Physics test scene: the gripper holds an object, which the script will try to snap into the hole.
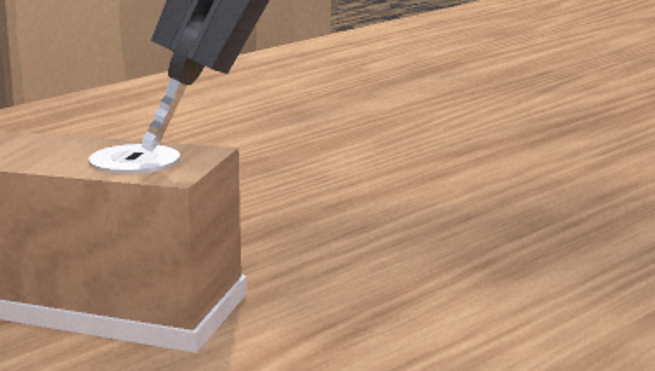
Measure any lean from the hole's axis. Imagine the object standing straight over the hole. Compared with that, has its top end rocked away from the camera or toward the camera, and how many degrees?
Away from the camera, 8 degrees.

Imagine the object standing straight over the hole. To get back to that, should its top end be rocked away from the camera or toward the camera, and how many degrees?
Toward the camera, 8 degrees.

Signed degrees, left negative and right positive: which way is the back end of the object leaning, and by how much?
+28°

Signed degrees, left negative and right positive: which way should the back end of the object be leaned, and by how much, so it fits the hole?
-28°

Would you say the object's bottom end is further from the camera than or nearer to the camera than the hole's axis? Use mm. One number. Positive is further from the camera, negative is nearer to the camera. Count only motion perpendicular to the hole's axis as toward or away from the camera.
-5.2

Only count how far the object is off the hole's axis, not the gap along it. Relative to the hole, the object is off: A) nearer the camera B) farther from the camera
A

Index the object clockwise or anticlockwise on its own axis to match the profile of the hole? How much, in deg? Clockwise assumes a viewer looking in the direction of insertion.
Can't tell exactly from this view: probably between 9° clockwise and 21° anticlockwise. A closer look or another angle would help.
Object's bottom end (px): [146, 149]
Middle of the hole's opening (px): [134, 156]
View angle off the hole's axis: 74°
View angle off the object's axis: 83°
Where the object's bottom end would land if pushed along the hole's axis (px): [147, 161]
